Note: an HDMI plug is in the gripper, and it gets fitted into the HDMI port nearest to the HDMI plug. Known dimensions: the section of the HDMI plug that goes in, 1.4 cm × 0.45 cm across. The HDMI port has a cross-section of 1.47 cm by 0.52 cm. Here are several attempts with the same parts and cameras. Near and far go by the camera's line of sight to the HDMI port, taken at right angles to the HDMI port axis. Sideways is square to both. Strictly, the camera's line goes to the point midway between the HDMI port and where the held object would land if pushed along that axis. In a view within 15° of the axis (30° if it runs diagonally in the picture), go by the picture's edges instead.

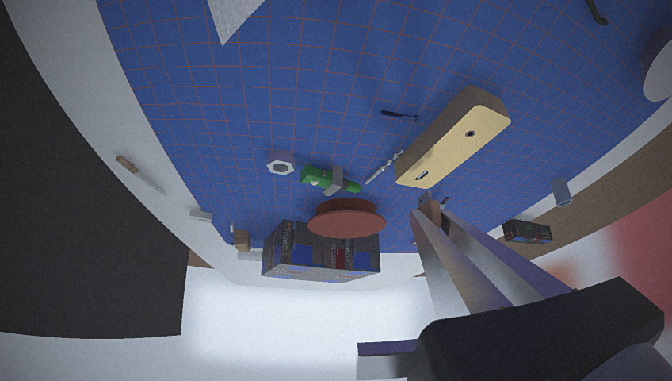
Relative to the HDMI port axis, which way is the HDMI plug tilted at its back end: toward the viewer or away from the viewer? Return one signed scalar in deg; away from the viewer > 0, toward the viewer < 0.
0
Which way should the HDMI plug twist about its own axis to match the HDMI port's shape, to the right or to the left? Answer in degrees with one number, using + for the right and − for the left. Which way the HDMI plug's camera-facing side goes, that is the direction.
0
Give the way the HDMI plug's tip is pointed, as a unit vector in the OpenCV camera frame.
[0.00, -0.89, 0.45]

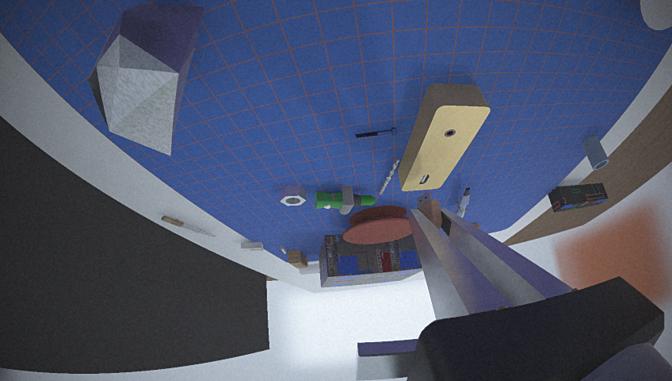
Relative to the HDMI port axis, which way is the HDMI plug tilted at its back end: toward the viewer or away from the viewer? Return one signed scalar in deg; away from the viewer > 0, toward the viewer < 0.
-2
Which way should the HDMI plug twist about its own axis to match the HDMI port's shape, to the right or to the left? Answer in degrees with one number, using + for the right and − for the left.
-23
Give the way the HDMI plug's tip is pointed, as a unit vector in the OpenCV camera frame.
[0.00, -0.89, 0.45]

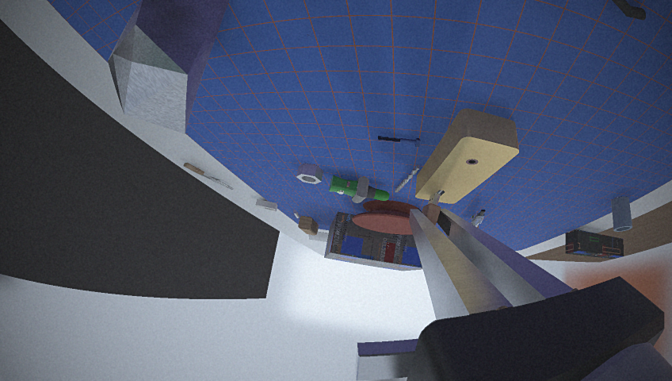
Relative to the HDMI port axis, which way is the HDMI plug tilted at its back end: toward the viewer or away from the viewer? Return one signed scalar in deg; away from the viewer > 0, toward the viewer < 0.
5
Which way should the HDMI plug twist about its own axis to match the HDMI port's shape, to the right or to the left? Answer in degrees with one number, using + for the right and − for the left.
0
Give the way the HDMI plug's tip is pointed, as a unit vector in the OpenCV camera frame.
[0.36, -0.92, 0.14]

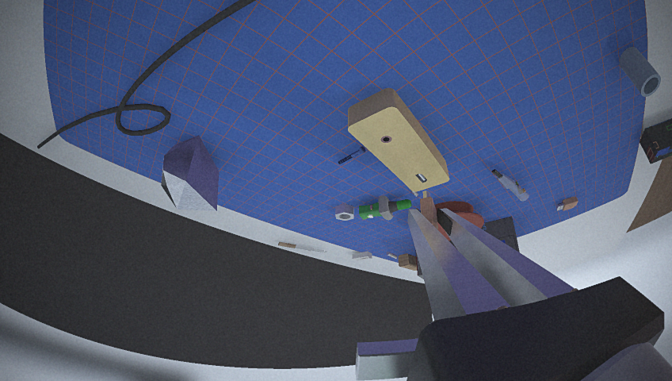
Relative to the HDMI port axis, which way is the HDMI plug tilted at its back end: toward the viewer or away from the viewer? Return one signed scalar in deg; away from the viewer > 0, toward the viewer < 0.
-13
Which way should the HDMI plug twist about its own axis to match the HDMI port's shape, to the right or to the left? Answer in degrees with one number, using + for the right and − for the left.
-10
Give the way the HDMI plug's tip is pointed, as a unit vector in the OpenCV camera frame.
[0.14, -0.75, 0.65]

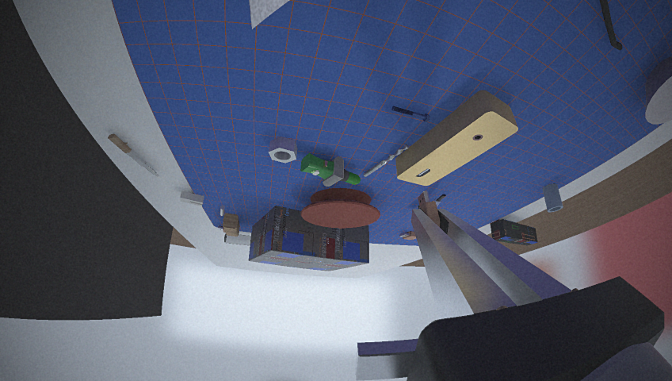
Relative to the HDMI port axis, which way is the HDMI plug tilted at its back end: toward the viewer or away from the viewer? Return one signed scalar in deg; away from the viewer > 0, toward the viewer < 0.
7
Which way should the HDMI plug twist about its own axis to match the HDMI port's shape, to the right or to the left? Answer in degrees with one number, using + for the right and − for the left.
24
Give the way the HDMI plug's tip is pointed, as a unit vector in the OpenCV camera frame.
[-0.13, -0.93, 0.34]

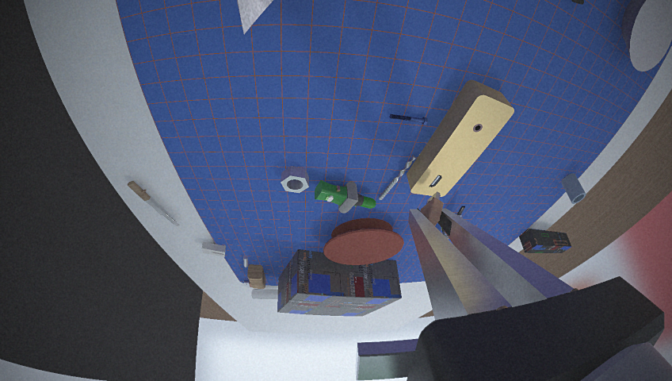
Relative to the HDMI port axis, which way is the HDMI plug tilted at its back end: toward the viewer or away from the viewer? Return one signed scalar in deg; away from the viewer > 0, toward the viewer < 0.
-14
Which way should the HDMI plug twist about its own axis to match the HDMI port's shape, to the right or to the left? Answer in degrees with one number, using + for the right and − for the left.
-2
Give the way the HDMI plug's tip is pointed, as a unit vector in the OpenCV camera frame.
[0.43, -0.72, 0.55]

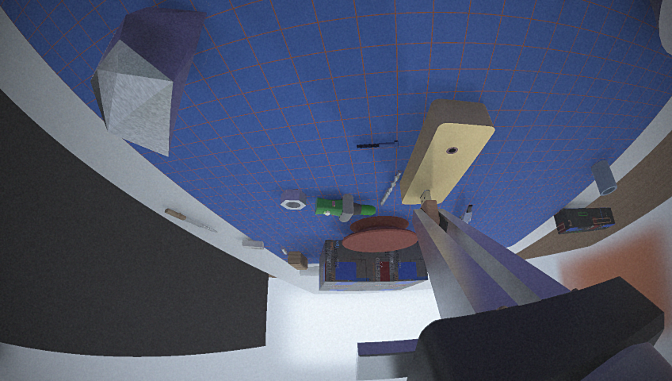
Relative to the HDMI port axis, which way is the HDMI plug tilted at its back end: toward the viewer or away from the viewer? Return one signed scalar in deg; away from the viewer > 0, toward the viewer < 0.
0
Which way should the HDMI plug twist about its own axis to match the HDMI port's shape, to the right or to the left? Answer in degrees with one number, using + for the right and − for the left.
0
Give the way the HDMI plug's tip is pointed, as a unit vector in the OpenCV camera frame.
[0.00, -0.89, 0.45]

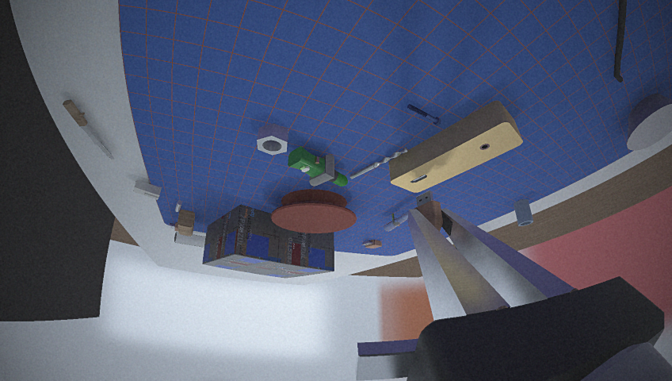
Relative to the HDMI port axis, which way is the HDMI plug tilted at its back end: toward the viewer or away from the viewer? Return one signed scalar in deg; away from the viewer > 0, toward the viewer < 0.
0
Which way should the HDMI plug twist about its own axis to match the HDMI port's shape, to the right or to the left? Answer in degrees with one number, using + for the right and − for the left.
5
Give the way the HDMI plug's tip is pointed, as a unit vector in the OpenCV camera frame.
[-0.01, -0.91, 0.43]
